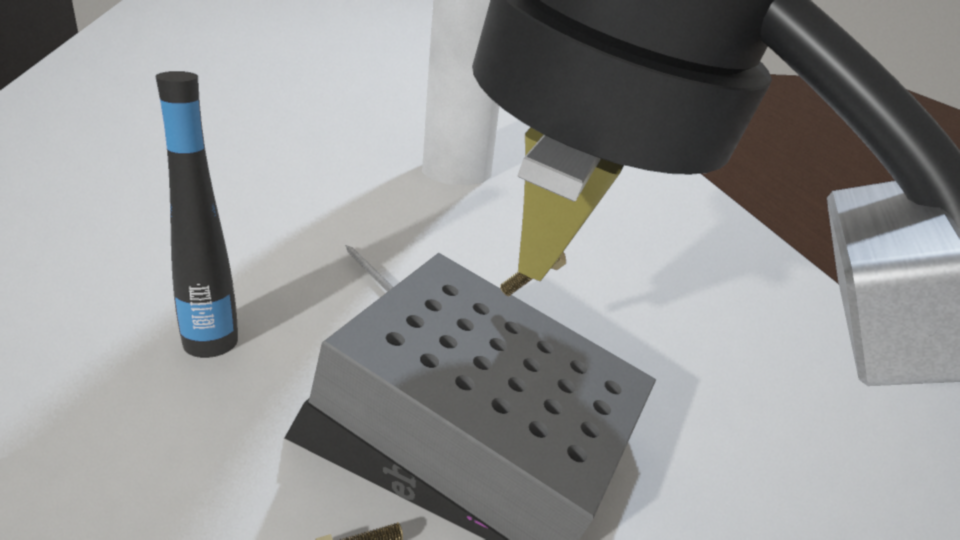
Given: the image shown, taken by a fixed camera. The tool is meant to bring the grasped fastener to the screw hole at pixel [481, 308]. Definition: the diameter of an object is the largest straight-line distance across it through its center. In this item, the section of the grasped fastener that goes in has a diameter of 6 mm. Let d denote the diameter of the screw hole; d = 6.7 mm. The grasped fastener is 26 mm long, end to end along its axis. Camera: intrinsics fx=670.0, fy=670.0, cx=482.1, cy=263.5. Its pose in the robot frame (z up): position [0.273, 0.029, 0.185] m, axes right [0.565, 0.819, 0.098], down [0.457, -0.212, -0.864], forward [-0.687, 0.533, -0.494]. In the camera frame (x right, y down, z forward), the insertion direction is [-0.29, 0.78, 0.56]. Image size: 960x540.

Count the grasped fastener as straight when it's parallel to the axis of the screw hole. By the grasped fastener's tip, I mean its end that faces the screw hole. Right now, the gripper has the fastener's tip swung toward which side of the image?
Left
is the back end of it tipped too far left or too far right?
right
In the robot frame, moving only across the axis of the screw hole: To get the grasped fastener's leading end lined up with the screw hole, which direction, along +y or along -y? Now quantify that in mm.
7.4 mm -y
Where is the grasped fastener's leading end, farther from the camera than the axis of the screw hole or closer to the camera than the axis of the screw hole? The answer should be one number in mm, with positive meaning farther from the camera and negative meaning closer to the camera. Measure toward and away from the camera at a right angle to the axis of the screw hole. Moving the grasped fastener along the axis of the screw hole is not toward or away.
+4.8
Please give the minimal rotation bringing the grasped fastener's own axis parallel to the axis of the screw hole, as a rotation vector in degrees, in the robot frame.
[24, -17, -3]
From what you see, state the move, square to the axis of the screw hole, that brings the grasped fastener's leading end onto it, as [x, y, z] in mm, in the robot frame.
[-0.9, -7.4, 1.0]
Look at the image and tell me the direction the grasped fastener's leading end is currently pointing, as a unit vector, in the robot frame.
[-0.44, -0.49, -0.75]
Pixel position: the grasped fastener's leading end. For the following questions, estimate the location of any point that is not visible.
(504, 290)
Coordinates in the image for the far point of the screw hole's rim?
(483, 303)
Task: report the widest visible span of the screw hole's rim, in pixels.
18
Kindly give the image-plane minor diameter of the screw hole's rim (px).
11
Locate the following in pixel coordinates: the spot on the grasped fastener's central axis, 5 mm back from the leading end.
(514, 283)
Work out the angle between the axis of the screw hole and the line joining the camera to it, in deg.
52
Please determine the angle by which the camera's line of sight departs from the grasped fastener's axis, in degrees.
66
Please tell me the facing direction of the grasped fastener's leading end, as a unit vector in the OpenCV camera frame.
[-0.72, 0.55, 0.41]
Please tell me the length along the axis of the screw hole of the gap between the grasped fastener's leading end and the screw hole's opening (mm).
8.7
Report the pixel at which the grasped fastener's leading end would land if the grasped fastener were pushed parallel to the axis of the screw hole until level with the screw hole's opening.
(497, 307)
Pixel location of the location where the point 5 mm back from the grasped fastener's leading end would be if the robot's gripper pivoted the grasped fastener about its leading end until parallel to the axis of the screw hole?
(509, 280)
